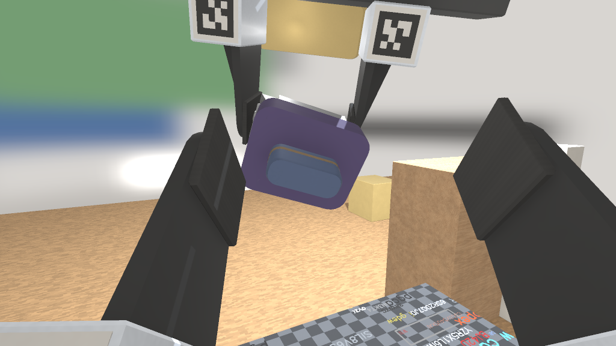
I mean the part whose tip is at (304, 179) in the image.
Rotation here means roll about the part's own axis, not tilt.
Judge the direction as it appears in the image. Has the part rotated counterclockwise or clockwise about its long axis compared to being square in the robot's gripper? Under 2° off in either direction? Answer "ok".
clockwise
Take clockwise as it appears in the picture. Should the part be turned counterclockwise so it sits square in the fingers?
yes
